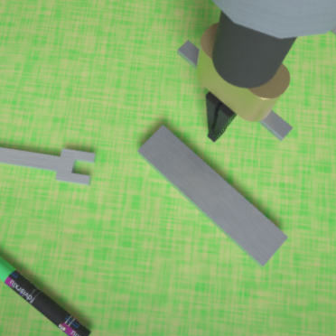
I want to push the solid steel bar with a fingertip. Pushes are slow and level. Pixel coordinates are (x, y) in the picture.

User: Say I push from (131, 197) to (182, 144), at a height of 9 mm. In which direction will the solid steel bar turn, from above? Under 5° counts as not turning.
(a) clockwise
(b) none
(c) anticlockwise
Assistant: a
